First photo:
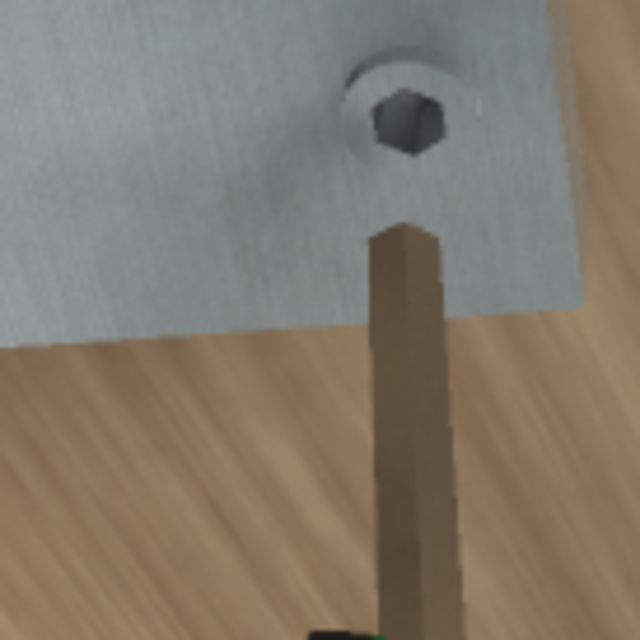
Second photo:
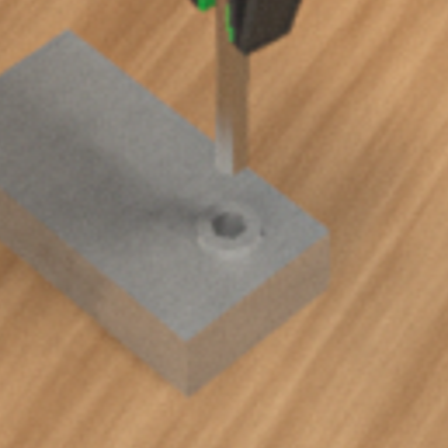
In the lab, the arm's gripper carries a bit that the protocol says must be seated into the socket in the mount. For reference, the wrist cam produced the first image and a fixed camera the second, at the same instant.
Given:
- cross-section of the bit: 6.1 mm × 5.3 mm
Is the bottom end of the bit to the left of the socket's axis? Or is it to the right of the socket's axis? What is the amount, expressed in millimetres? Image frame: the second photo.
1 mm right
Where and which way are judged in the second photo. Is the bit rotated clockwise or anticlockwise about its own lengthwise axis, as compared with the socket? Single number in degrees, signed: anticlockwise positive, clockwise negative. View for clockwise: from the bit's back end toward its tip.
-9
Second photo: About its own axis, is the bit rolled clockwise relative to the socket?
yes
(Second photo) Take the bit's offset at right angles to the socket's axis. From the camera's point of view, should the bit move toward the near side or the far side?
Toward the far side.
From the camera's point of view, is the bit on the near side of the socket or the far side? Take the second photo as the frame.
The near side.
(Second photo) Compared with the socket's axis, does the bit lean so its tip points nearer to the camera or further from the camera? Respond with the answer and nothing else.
further
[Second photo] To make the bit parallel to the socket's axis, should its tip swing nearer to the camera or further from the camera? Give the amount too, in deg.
7° nearer
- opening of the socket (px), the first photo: (409,122)
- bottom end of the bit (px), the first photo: (403,250)
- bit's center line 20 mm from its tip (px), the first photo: (411,432)
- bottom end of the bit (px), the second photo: (230,162)
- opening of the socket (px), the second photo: (228,225)
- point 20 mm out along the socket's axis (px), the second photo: (227,149)
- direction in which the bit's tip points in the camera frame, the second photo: [-0.03, 0.59, 0.80]
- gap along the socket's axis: 18 mm
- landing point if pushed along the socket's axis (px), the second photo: (232,229)
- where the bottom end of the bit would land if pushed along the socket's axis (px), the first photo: (422,123)
